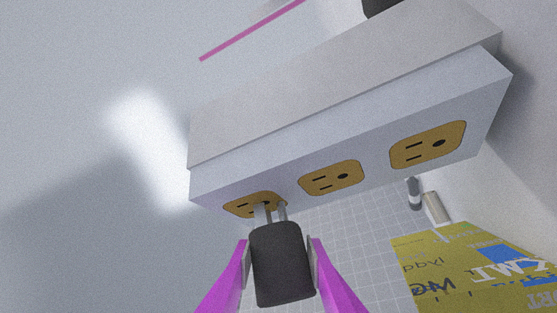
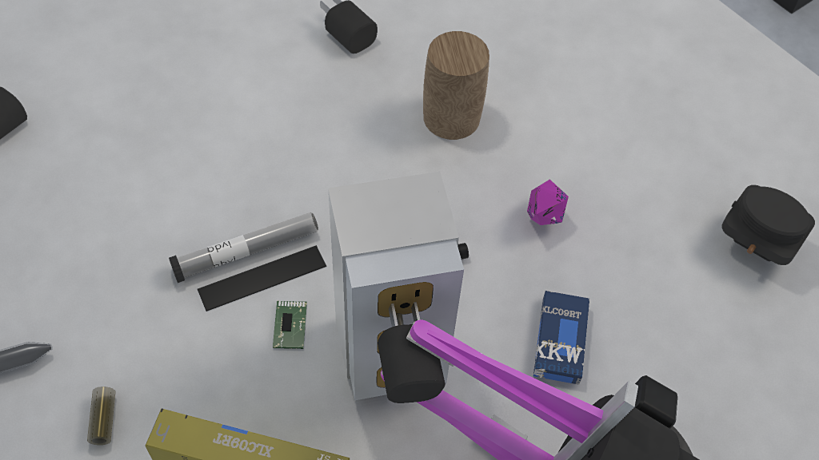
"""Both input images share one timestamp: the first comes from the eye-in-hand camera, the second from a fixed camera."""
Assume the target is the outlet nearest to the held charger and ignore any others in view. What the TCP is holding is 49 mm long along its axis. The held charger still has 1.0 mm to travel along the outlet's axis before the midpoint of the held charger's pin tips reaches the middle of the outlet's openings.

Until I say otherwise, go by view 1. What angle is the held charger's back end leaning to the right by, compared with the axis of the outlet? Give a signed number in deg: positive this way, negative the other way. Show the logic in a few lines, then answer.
Tip at (270, 204)
30 mm back along its center line: (280, 259)
If it were straight, that would be at (277, 260)
The difference has a component of 3.0 px to the right
At about 1.98 px/mm, that's 3.0 / 1.98 = 1.5 mm
Its back end leans asin(1.5 / 30) = 3° that way, so its tip points to the left
=> 3

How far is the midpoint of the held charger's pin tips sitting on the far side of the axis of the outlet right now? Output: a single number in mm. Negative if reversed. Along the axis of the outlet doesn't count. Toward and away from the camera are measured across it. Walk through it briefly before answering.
View 1: tip at (270, 204), outlet at (256, 205)
View 2: tip at (400, 309), outlet at (405, 300)
Let g be the gap along the axis, d the offset away from view 1's camera, and s the offset to the right in view 1
s ≈ 8.1 mm
In view 1 it looks 0.4 mm out along the axis: 0.92 g + 0.4 d - 0.01 s = 0.4
In view 2 it looks -3.9 mm across the axis (right is positive): -0.82 d - 0.57 s = -3.9
Solving: g = 0.9 mm, d = -0.9 mm
=> -0.9

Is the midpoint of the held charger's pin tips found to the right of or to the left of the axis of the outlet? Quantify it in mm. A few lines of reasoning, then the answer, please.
Tip at (270, 204), outlet at (256, 205)
Gap along the axis ≈ 1.0 mm
Pushed straight in, it lands at (270, 203)
Its miss has a component of 14.1 px to the right
Scale that way ≈ 1.74 px/mm
Offset = 14.1 / 1.74 = 8.1 mm
=> right, 8.1 mm

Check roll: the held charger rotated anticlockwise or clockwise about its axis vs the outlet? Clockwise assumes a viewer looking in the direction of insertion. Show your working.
Across its tip, its midline runs from (256, 208) to (283, 200)
Matched to the outlet, that would run from (258, 209) to (283, 200)
So it's rolled about 11° clockwise
=> clockwise
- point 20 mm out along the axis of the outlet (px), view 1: (259, 240)
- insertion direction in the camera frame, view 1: [-0.14, -0.81, 0.56]
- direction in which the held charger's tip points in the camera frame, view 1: [-0.19, -0.81, 0.56]
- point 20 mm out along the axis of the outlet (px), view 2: (413, 332)
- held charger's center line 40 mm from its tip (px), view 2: (413, 377)
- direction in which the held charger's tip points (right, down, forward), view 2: [-0.18, -0.84, 0.50]
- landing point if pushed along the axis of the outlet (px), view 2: (399, 307)

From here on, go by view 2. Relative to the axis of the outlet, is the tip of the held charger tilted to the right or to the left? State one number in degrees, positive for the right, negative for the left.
2

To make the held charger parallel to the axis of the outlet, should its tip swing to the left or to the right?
left
